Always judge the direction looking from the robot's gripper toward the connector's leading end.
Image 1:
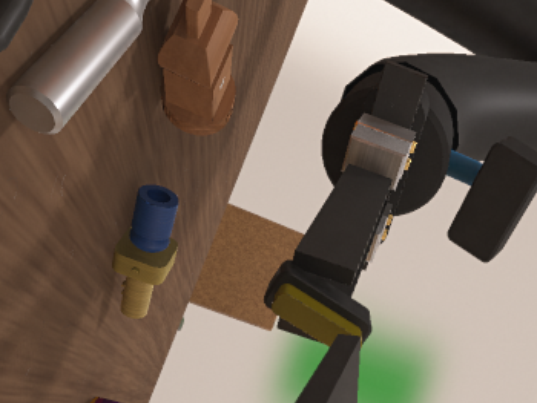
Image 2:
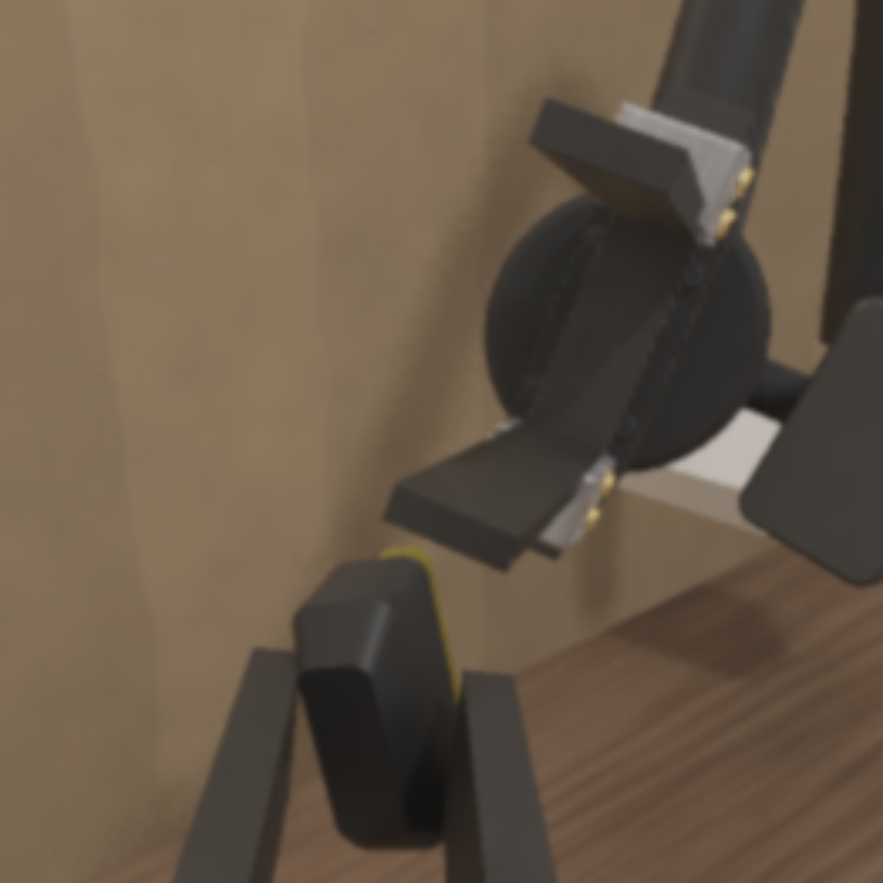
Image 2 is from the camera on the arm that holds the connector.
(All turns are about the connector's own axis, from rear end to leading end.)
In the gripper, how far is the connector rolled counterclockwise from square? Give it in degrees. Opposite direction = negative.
+19
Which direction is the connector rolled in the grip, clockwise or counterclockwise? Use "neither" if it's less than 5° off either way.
counterclockwise
